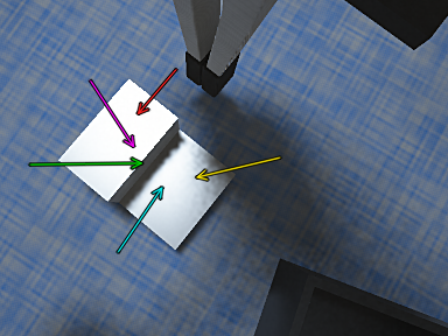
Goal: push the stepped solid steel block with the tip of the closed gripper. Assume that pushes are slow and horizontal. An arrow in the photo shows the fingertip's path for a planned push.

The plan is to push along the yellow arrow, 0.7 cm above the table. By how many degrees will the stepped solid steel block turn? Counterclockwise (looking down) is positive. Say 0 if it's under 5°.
-26
